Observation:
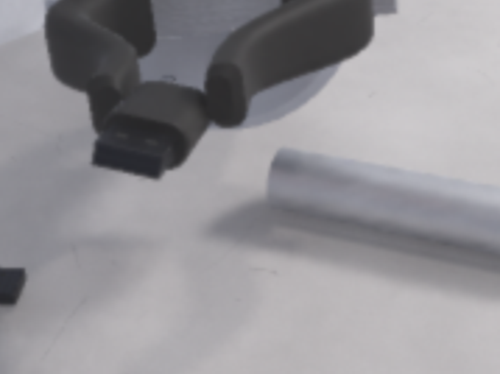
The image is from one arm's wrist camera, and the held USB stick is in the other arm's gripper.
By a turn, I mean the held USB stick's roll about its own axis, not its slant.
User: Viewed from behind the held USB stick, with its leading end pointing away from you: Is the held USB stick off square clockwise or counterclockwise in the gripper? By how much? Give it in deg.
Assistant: 17.3° counterclockwise
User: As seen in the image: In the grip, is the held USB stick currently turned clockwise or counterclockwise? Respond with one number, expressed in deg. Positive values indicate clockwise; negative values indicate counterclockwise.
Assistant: 17.3
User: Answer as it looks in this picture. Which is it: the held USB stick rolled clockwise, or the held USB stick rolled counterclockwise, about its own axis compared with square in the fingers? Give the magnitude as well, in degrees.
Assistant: 17.3° clockwise
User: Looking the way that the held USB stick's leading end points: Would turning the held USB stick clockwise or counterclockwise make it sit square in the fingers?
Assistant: clockwise
